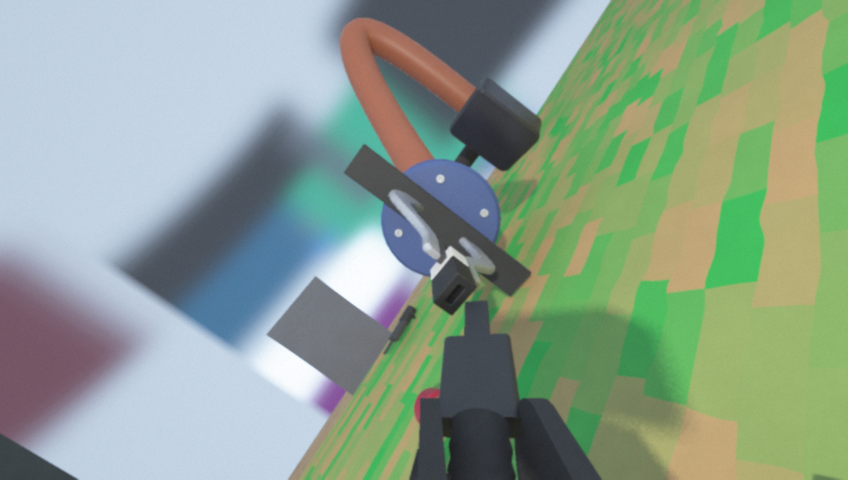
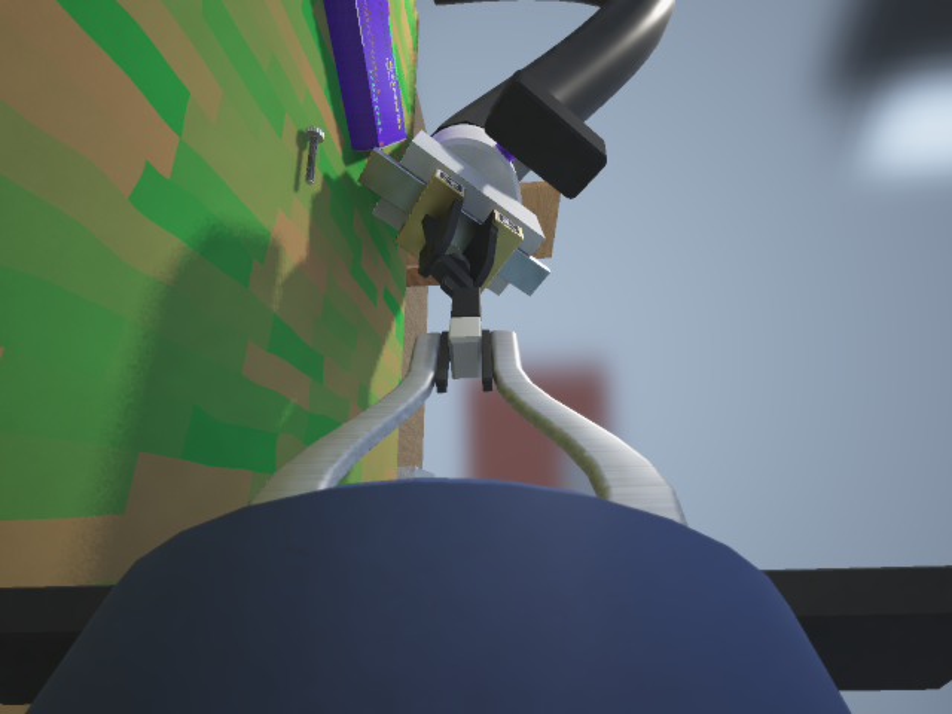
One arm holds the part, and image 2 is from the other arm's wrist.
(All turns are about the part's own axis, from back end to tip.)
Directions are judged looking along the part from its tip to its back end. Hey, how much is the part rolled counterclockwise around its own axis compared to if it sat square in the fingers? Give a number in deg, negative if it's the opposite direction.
-11
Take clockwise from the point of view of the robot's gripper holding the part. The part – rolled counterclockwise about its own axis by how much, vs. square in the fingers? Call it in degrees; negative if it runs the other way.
11
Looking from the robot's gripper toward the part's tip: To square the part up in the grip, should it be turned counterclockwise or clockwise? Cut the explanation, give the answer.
clockwise
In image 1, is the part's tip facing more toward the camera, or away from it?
away
